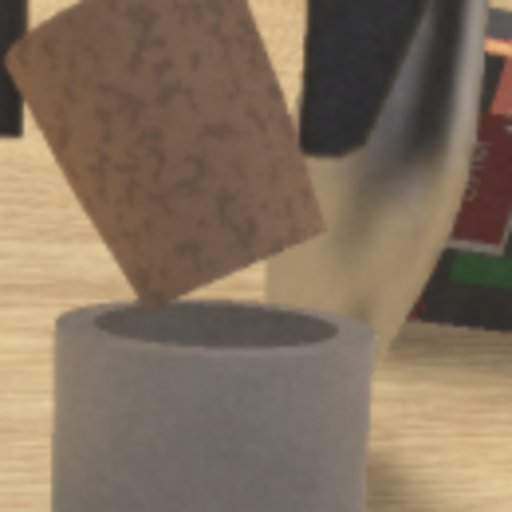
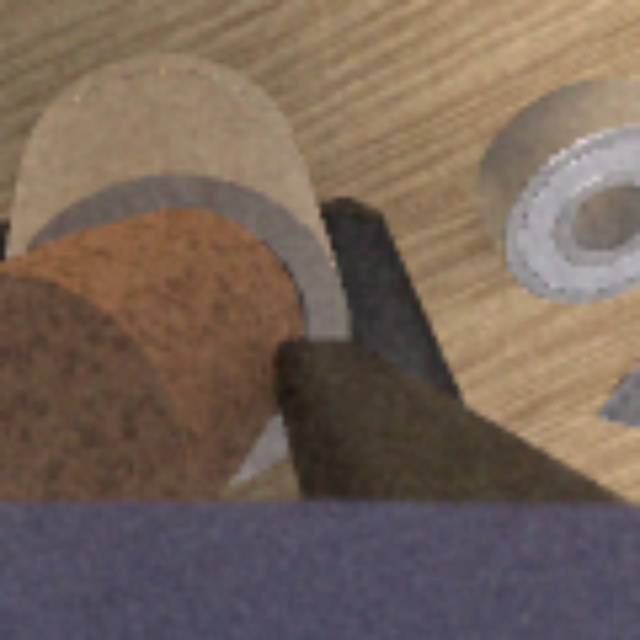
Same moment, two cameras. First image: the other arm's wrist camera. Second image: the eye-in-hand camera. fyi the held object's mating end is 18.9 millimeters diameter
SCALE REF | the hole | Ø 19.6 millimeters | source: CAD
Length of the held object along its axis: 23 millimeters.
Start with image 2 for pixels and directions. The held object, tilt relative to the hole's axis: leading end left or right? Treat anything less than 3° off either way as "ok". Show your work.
Leading end at [193, 321]
20 mm back along its center line: [48, 429]
If it were straight, that would be at [209, 479]
The difference has a component of 157.8 px left
At about 17.62 px/mm, that's 157.8 / 17.62 = 9.0 mm
Its tail end leans asin(9.0 / 20) = 27° that way, so its leading end points right
=> right
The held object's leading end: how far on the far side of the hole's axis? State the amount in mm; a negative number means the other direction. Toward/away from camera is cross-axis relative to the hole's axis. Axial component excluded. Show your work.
Image 2: leading end at [193, 321], hole at [173, 340]
Image 1: leading end at [237, 270], hole at [217, 324]
Let g be the gap along the axis, d the offset away from image 2's camera, and s the offset to the right in image 2
s ≈ 1.5 mm
In image 2 it looks -1.1 mm out along the axis: 0.45 g + 0.89 d - 0.01 s = -1.1
In image 1 it looks 4.5 mm out along the axis: 0.98 g - 0.18 d = 4.5
Solving: g = 4.0 mm, d = -3.2 mm
=> -3.2
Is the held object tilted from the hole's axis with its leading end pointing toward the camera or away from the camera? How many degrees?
9° away
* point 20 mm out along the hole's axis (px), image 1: [228, 71]
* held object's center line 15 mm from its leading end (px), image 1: [161, 103]
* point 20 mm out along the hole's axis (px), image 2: [184, 493]
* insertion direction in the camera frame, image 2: [-0.09, -0.28, 0.95]
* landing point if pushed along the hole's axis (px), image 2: [191, 296]
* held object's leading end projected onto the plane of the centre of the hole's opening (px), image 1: [235, 317]
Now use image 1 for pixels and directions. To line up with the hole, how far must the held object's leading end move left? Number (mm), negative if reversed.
1.4
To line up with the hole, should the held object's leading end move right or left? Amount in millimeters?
1.4 mm left
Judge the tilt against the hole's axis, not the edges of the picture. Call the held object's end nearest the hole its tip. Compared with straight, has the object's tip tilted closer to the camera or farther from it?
Closer to the camera.
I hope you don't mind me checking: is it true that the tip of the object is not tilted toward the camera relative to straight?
No
